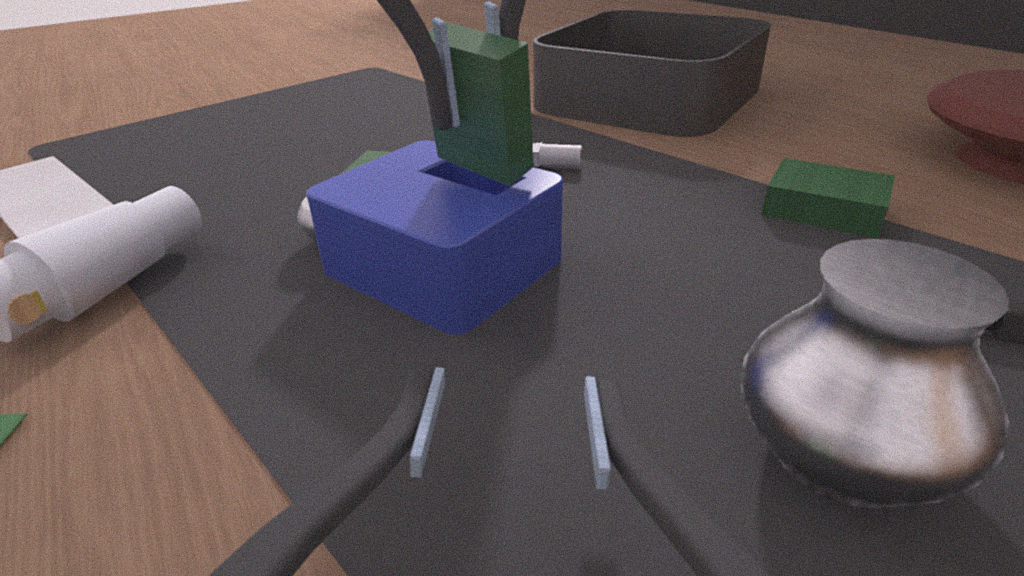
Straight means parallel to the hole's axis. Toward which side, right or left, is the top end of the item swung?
left
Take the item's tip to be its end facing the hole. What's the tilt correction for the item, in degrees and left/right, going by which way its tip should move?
3° left
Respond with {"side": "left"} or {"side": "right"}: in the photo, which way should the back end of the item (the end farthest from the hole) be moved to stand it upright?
{"side": "right"}
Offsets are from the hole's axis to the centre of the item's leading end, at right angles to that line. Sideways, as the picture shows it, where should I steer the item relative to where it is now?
Further left
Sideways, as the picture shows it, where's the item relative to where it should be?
Too far right
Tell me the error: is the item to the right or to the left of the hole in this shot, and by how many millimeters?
To the right, 5.8 millimeters
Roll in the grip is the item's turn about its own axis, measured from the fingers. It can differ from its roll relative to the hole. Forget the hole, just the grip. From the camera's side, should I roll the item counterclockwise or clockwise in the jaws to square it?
clockwise
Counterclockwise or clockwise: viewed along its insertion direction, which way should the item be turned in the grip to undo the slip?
It should be turned clockwise in the grip.
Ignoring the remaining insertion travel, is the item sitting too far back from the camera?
No.
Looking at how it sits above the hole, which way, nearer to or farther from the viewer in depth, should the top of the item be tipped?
Away from the viewer
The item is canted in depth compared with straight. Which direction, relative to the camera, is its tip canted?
Away from the camera
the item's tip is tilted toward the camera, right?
no
